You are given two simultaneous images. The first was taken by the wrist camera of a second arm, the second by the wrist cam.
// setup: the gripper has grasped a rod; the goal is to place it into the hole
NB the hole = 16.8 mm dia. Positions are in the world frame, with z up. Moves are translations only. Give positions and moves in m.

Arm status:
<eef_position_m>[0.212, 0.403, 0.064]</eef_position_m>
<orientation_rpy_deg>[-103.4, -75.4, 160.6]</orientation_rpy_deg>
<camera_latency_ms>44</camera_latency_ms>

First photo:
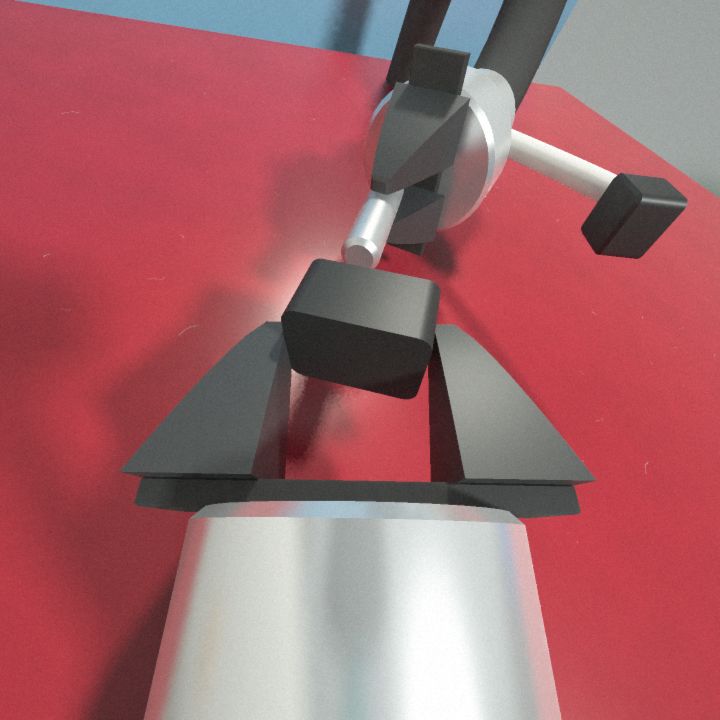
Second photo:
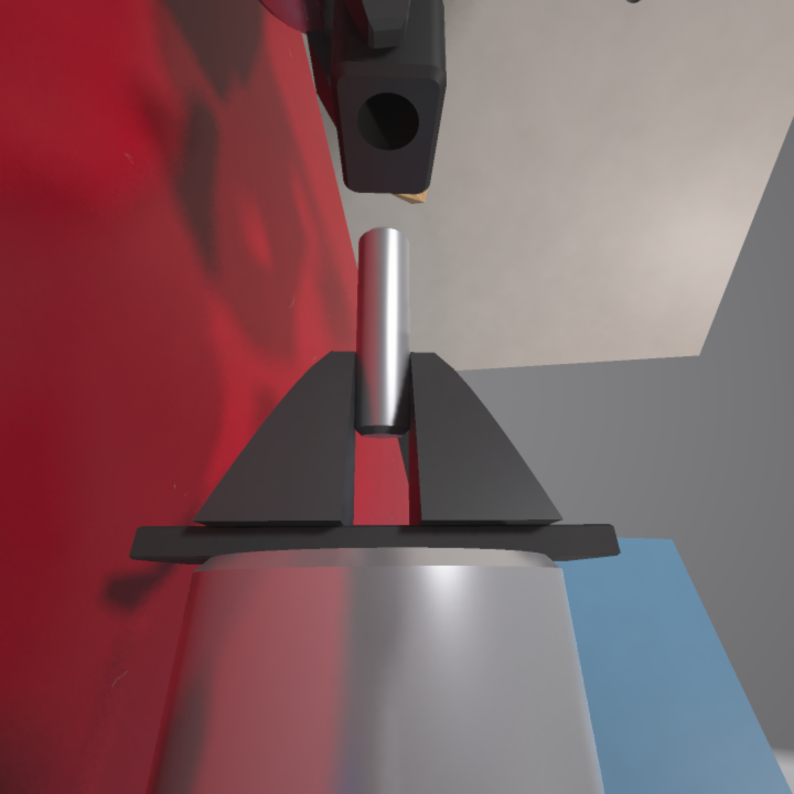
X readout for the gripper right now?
0.212 m

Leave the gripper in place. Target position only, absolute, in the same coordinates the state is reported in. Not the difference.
[0.212, 0.403, 0.064]
